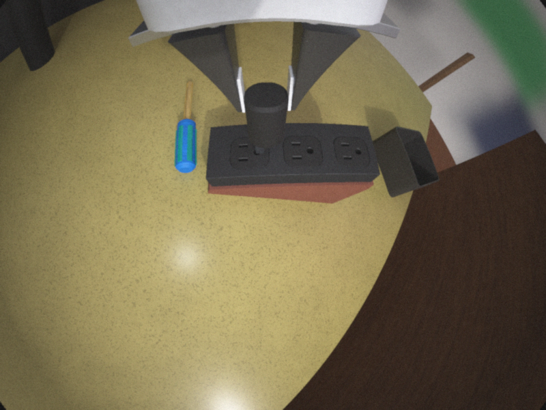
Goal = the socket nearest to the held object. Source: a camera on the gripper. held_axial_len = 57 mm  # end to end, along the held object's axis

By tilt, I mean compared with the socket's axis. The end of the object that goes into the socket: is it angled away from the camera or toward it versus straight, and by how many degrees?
Toward the camera, 2°
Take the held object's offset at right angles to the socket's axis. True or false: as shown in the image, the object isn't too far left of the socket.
True
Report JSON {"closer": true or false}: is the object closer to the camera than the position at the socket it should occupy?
{"closer": false}
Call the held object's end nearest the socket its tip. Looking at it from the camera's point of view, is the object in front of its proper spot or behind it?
behind
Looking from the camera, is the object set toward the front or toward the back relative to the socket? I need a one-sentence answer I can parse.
It is set toward the back.
